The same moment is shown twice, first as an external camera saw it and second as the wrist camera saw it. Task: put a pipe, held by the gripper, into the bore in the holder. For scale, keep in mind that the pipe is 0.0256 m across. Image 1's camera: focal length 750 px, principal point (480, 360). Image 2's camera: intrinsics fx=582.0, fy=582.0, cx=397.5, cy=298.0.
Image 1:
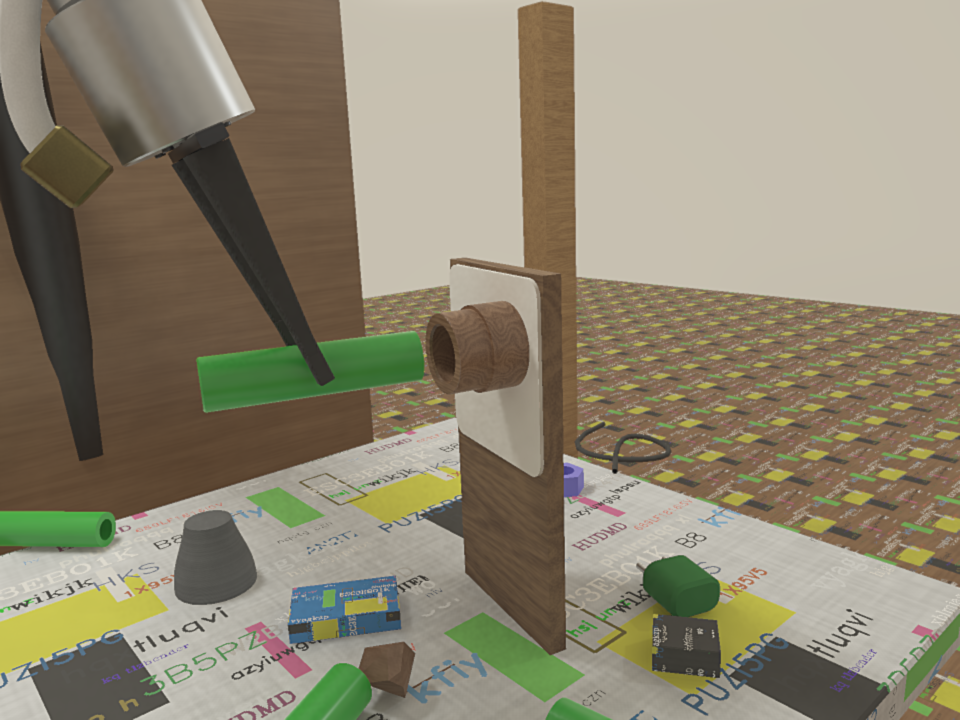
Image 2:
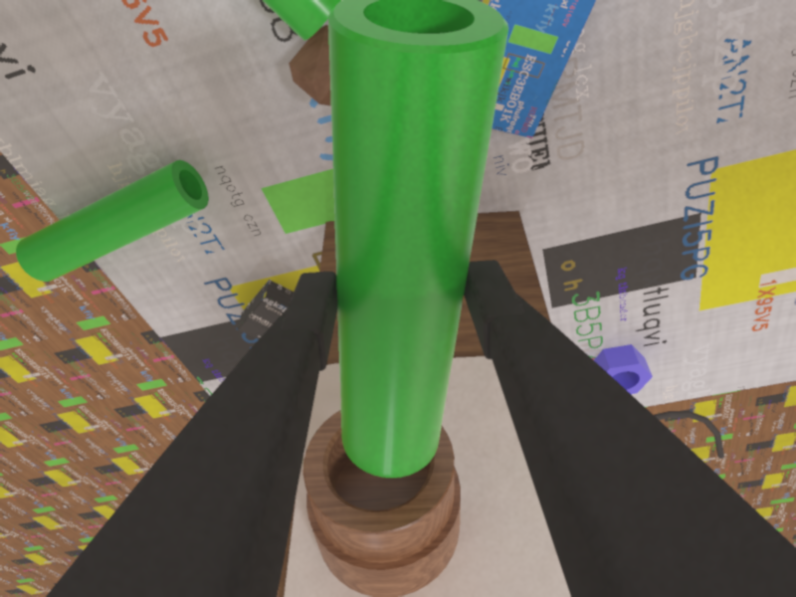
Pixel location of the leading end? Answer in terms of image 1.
(416, 355)
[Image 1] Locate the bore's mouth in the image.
(441, 354)
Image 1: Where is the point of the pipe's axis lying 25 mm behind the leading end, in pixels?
(368, 362)
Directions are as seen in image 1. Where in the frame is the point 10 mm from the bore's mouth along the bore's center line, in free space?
(423, 356)
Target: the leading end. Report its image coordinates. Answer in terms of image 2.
(390, 433)
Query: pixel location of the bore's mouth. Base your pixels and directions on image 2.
(378, 458)
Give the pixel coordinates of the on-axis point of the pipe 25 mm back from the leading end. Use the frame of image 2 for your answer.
(394, 372)
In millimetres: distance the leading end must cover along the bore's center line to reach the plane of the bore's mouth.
12 mm
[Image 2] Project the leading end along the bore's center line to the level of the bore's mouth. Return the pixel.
(393, 458)
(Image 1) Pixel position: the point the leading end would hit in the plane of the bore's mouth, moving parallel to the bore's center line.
(438, 352)
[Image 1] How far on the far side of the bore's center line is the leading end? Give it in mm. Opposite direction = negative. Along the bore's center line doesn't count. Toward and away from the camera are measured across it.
4
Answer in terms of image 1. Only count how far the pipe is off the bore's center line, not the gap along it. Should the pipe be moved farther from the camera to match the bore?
No
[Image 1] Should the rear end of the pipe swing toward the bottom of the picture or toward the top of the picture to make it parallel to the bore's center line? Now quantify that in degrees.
1 deg down
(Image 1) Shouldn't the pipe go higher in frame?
No
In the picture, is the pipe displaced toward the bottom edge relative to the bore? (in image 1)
No
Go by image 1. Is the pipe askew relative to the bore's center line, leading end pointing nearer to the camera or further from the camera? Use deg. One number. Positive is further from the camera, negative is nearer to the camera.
-6
